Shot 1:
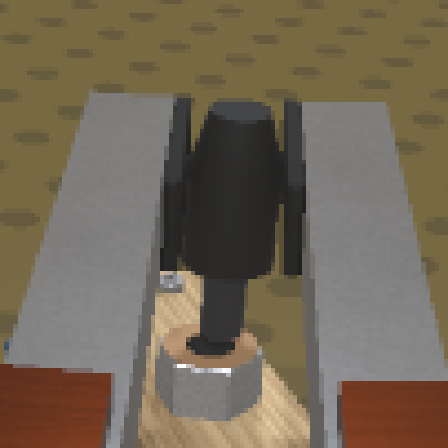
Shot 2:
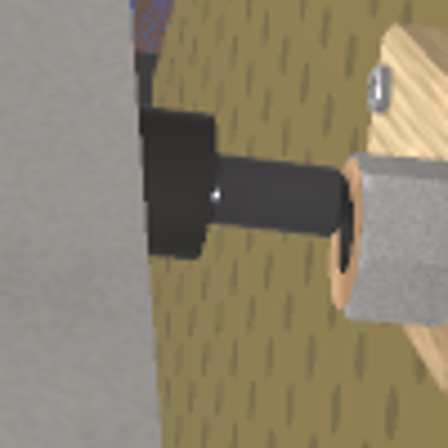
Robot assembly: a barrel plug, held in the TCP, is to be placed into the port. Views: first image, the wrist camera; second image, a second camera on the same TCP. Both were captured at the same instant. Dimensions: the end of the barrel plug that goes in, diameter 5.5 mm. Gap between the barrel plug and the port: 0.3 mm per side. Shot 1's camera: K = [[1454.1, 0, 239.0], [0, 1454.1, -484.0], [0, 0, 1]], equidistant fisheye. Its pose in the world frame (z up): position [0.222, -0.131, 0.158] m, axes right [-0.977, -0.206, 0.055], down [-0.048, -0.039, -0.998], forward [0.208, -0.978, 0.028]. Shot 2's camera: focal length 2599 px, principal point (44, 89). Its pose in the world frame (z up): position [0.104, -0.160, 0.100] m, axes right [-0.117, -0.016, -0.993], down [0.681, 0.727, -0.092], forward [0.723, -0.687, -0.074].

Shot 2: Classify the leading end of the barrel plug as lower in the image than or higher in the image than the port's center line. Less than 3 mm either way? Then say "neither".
neither
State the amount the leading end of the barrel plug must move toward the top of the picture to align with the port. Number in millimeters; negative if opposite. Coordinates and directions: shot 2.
-2.3
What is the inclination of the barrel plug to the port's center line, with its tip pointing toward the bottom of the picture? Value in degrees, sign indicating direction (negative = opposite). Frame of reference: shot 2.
1
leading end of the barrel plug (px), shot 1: (220, 334)
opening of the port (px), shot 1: (210, 345)
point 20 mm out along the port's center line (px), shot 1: (218, 205)
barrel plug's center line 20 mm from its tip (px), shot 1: (233, 196)
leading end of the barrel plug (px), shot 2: (343, 203)
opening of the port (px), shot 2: (346, 234)
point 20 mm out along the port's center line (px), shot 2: (88, 211)
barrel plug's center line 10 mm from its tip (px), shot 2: (216, 188)
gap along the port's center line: 0.2 mm
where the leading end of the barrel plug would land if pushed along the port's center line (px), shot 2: (346, 203)
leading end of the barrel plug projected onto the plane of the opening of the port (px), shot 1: (220, 336)
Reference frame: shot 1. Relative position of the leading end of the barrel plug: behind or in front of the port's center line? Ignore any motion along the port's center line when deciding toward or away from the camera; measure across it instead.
behind
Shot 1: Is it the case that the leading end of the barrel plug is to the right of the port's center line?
yes
